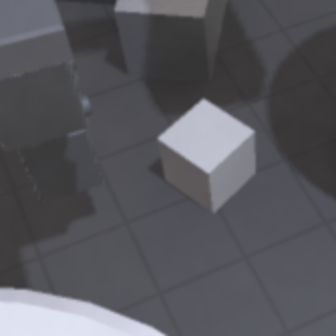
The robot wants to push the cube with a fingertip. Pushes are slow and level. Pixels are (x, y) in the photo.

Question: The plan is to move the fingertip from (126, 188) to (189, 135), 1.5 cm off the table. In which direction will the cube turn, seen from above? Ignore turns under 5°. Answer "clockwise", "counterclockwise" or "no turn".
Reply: clockwise
